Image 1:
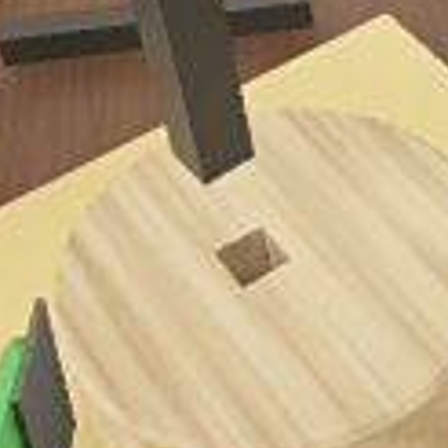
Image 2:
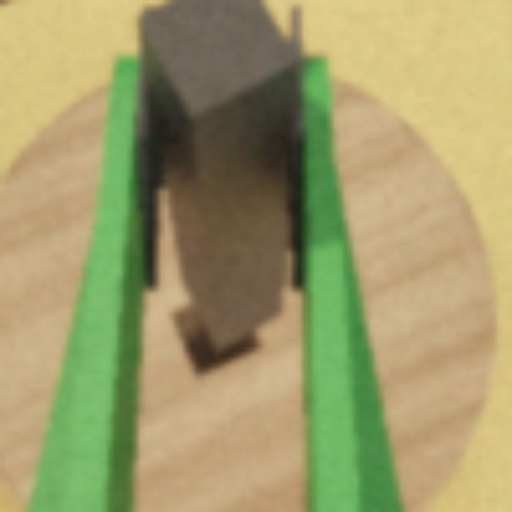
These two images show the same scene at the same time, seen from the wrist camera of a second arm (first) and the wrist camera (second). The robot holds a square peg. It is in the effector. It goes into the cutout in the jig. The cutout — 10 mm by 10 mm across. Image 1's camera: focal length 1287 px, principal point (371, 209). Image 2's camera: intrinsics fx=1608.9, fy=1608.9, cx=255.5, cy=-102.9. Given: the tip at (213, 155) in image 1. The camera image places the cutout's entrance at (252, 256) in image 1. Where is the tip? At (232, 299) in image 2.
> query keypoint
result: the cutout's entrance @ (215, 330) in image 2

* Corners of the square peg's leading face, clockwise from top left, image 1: (172, 154), (221, 125), (255, 156), (205, 187)
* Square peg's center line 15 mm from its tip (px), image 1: (196, 83)
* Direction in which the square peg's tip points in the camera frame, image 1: [0.08, 0.66, 0.74]
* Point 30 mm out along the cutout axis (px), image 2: (210, 278)
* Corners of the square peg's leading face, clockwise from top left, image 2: (181, 285), (247, 249), (283, 314), (217, 351)
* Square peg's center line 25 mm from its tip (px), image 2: (229, 247)
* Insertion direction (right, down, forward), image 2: [0.00, 0.45, 0.89]
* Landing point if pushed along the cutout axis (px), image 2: (235, 346)
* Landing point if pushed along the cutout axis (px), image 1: (241, 270)
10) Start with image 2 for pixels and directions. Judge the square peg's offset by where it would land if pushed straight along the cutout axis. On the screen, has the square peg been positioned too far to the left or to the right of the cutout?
It has been positioned too far to the right.
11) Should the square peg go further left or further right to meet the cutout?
left
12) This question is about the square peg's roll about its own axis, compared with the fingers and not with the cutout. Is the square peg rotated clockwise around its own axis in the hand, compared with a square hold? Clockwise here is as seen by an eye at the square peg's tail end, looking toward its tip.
No
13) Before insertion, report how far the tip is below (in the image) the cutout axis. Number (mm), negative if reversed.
+2
